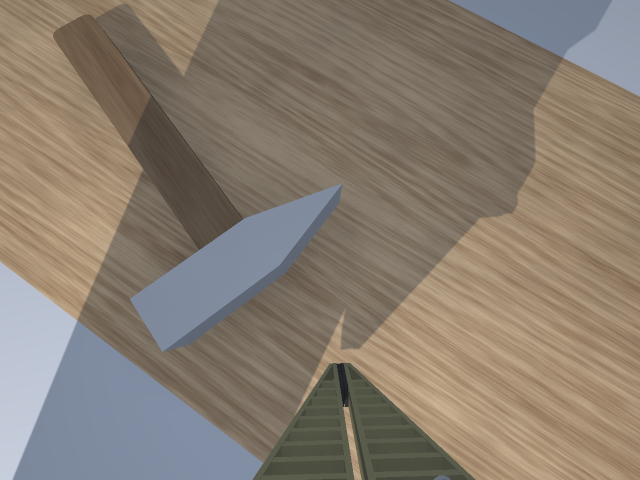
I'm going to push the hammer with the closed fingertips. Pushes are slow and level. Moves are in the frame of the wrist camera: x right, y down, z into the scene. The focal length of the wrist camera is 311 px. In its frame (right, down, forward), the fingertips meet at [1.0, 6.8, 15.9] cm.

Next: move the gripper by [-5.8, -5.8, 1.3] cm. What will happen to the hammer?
It slides along with almost no turn.

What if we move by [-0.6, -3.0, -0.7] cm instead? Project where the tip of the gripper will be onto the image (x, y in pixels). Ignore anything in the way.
[328, 315]

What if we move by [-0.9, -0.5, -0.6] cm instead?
[323, 367]

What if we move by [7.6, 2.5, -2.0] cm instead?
[513, 446]
